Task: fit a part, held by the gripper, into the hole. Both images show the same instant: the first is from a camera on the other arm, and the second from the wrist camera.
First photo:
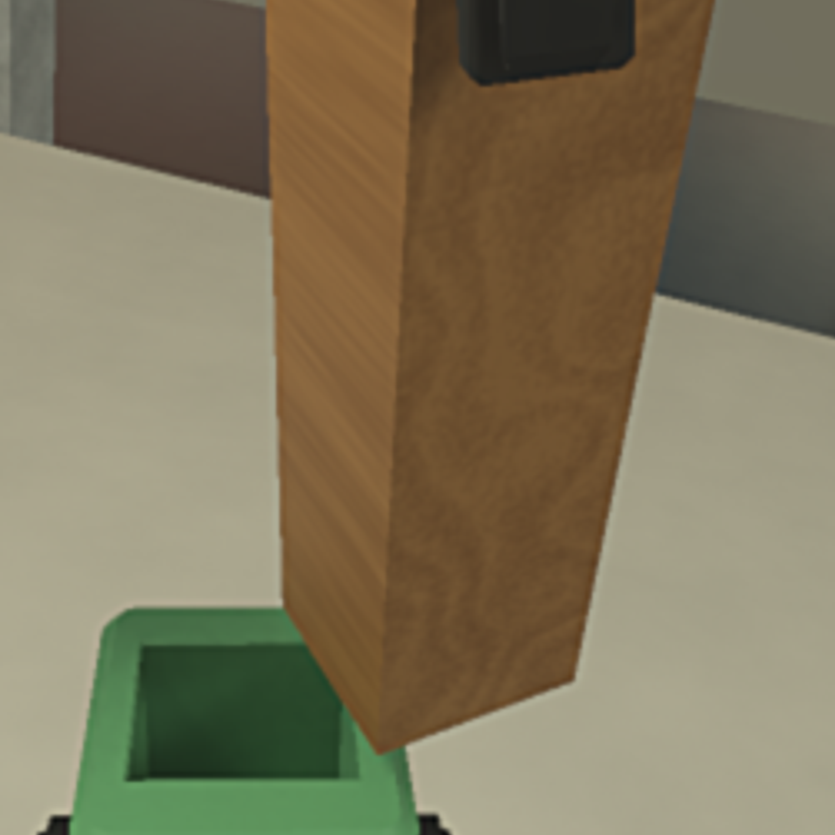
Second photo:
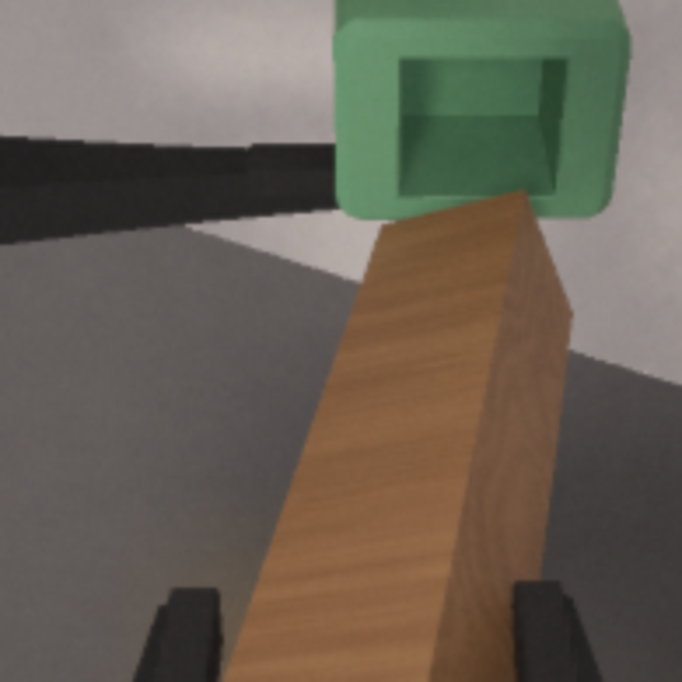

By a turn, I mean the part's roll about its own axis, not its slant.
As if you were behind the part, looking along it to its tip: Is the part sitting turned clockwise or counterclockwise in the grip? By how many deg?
counterclockwise, 22 degrees
